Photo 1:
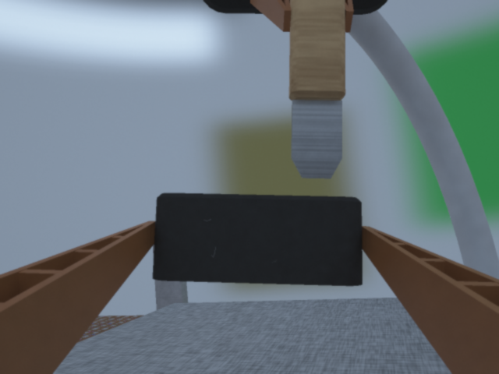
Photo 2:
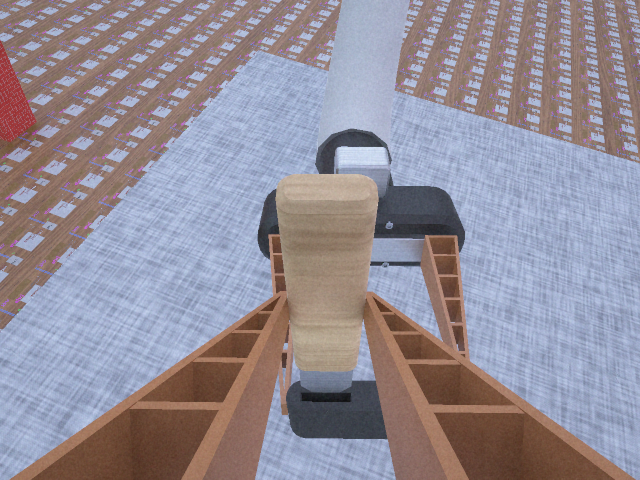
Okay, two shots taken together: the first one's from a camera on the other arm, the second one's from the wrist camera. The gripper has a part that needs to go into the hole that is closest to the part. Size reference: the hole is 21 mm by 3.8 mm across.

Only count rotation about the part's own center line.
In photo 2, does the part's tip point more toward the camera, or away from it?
Away
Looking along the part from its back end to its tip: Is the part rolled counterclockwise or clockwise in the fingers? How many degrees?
0°
